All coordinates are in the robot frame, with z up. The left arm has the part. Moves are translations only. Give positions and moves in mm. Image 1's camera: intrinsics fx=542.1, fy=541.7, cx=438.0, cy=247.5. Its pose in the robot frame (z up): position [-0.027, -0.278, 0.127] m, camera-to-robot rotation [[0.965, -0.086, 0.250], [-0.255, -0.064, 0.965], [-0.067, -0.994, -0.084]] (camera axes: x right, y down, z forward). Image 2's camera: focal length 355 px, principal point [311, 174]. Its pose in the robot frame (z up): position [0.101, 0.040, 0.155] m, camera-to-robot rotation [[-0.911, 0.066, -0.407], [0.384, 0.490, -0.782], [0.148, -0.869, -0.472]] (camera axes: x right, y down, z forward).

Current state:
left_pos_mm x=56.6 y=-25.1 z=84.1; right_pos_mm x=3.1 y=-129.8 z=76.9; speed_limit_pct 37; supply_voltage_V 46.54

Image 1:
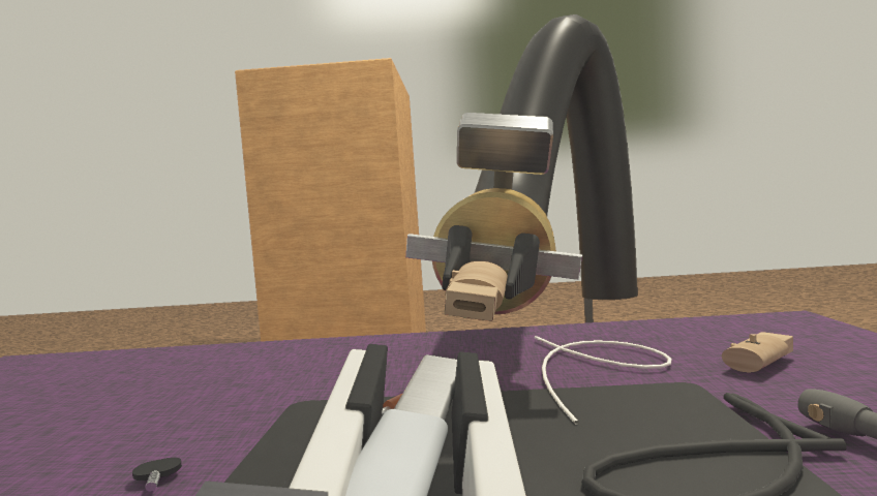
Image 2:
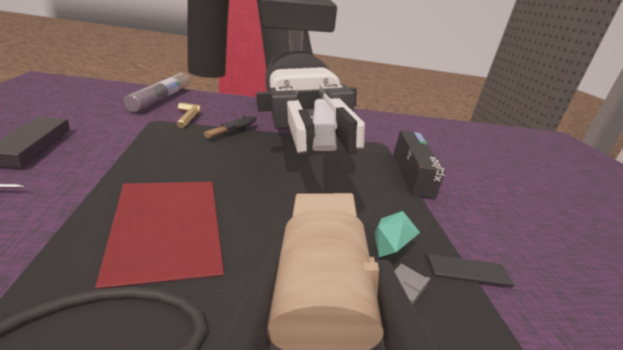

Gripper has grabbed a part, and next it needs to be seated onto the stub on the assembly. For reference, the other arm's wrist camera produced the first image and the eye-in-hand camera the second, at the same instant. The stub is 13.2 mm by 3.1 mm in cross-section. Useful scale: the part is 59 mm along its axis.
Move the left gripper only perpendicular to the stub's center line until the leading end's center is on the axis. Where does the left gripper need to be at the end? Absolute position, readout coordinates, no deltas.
x=56.6 y=-25.1 z=84.1
